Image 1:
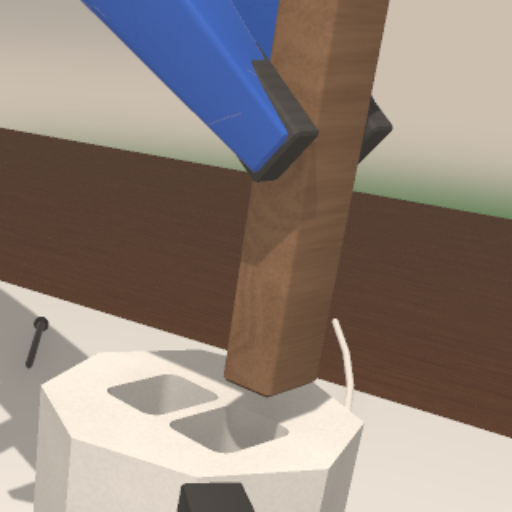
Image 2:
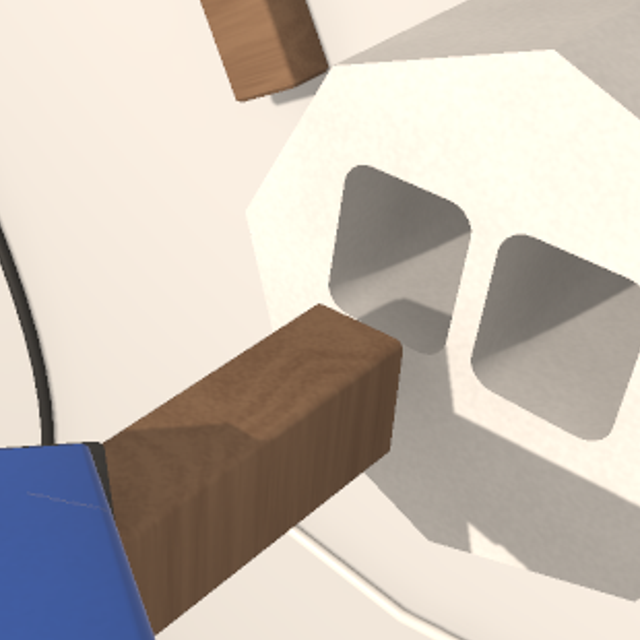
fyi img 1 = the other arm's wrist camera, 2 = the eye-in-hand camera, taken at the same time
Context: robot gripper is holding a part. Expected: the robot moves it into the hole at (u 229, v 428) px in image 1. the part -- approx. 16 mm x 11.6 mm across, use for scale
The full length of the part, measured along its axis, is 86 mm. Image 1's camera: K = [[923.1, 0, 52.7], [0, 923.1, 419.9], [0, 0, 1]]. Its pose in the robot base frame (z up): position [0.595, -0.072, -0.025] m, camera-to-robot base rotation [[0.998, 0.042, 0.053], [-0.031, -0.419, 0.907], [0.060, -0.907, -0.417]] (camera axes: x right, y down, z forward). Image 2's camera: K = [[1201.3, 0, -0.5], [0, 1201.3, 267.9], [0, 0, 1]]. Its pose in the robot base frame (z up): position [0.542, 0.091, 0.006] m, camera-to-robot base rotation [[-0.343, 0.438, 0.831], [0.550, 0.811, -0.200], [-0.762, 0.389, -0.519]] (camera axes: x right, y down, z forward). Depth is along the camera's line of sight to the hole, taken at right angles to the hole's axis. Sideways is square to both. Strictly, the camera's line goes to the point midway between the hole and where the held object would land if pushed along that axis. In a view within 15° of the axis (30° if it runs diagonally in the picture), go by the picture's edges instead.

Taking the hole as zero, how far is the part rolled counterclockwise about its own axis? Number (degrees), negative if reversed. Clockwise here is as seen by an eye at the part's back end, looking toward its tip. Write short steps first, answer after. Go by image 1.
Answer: Across its tip, its midline runs from [249, 373] to [290, 390]
Matched to the hole, that would run from [250, 373] to [288, 390]
So it's rolled about 4° counterclockwise
Answer: +4

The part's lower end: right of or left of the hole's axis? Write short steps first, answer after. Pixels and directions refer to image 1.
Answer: Tip at [269, 381], hole at [229, 428]
Gap along the axis ≈ 6.7 mm
Pushed straight in, it lands at [264, 412]
Its miss has a component of 32.0 px right
Scale that way ≈ 5.2 px/mm
Offset = 32.0 / 5.2 = 6.2 mm
Answer: Right

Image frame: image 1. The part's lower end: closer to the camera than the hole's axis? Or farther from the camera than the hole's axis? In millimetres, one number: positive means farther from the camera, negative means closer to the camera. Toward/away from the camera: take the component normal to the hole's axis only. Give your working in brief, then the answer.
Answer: Image 1: tip at [269, 381], hole at [229, 428]
Image 2: tip at [356, 375], hole at [395, 261]
Let g be the gap along the axis, d the offset away from image 1's camera, and s the offset to the right in image 1
s ≈ 6.2 mm
In image 1 it looks 10.2 mm out along the axis: 0.91 g + 0.41 d - 0.01 s = 10.2
In image 2 it looks 8.4 mm across the axis (down is positive): 0.97 d - 0.25 s = 8.4
Solving: g = 6.7 mm, d = 10.3 mm
Answer: +10.3

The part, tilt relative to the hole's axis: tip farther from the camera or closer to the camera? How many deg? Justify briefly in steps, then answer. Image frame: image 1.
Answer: If it were straight, the part would be seen about 69° from end-on
It's seen about 69° from end-on
Its back end leans 69 - 69 = 0°
Answer: 0°
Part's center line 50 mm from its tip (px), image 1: [314, 117]
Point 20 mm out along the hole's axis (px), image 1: [244, 329]
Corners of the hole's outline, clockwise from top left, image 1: [162, 423], [235, 403], [296, 432], [221, 456]
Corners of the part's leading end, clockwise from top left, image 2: [324, 306], [401, 342], [388, 444], [316, 405]
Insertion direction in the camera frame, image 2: [0.76, -0.39, 0.52]
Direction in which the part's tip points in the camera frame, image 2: [0.76, -0.39, 0.52]
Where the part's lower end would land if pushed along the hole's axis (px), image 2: [391, 350]

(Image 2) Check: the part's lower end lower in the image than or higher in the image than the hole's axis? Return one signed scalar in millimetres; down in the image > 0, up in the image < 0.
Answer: +8.0
